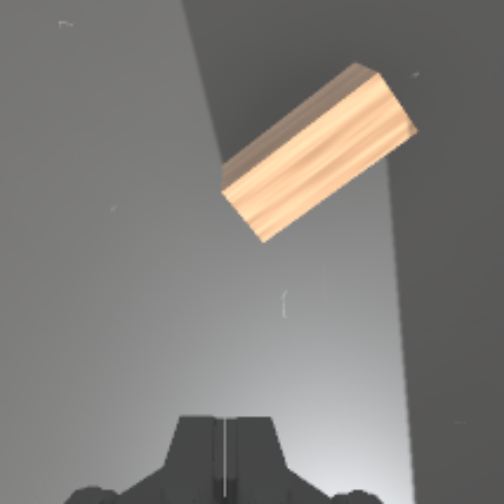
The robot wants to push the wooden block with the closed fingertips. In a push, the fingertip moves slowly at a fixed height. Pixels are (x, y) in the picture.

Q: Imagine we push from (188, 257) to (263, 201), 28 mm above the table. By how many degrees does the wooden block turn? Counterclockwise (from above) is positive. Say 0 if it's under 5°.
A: 0
